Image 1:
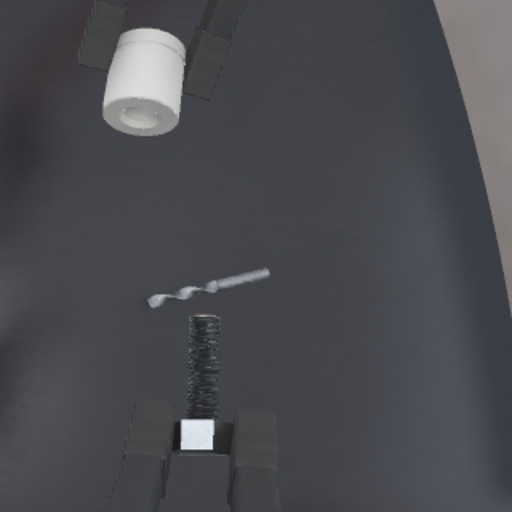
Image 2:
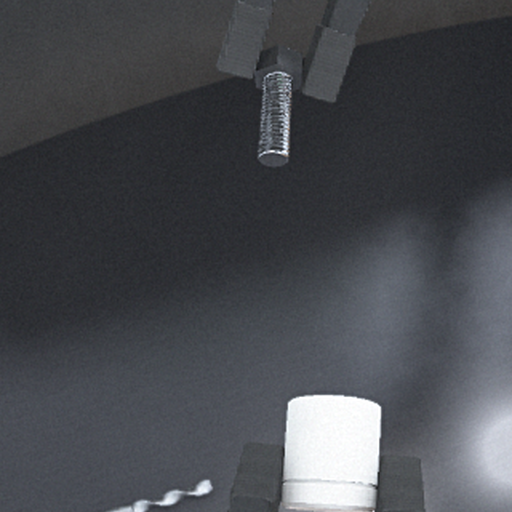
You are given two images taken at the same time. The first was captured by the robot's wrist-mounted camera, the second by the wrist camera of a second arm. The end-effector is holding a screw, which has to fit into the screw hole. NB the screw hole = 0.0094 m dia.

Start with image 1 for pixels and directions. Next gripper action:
Tilt the screw's back end 2.6° to the left and 2.8° away from the viewer, pivoting on its tip. Shift the screw 21.7 mm to the left and 8.4 mm away from the viewer. Then slide it straight in.
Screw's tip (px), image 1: [204, 318]
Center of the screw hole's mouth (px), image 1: [140, 117]
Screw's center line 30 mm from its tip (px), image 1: [202, 443]
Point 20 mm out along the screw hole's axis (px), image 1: [132, 181]
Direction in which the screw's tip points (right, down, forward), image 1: [0.02, -0.95, 0.31]
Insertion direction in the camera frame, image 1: [0.07, -0.96, 0.27]
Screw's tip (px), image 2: [272, 159]
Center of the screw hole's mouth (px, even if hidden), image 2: [334, 405]
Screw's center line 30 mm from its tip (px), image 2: [279, 66]
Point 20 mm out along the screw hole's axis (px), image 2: [338, 325]
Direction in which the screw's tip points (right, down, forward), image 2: [-0.03, 0.97, -0.25]
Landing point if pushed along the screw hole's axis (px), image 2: [250, 387]
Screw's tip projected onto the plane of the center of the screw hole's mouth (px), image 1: [219, 109]
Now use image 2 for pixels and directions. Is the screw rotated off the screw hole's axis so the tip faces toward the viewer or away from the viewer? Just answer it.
Away
